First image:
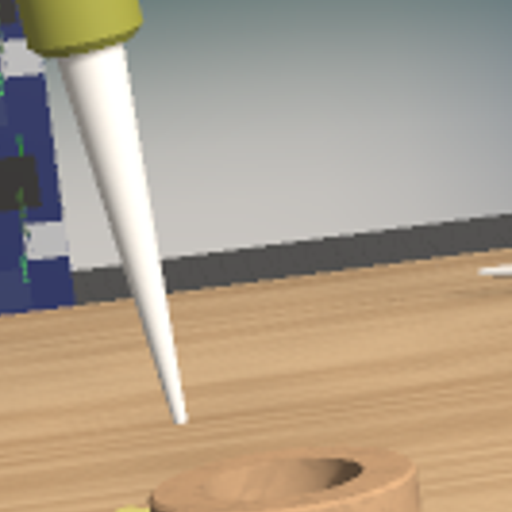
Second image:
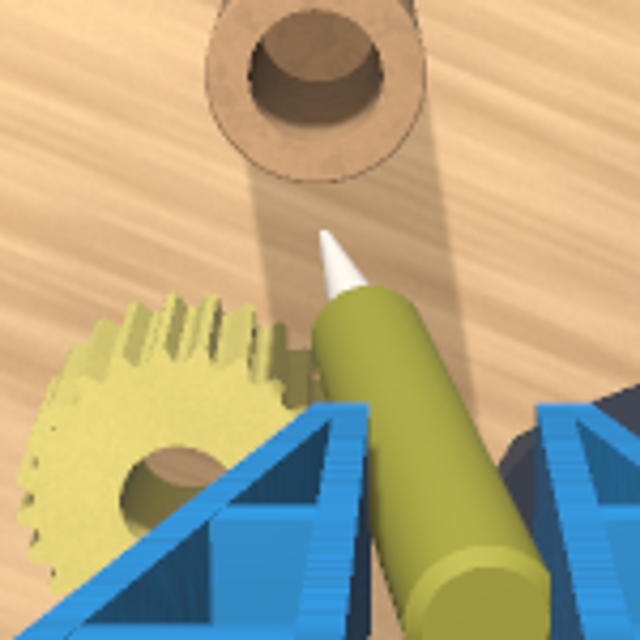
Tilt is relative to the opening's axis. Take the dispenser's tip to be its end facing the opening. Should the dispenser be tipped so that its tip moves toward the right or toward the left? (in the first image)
Its tip should move toward the left.
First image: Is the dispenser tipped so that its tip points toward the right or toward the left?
Its tip points toward the right.
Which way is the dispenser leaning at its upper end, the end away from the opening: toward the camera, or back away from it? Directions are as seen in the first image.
Toward the camera
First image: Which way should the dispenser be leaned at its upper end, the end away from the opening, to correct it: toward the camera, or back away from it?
Back away from it
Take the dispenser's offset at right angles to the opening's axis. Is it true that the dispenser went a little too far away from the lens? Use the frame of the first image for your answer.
Yes
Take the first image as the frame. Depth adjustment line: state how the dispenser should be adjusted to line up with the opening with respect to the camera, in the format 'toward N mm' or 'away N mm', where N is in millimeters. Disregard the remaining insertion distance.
toward 13.9 mm
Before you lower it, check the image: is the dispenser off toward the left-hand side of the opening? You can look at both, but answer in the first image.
Yes
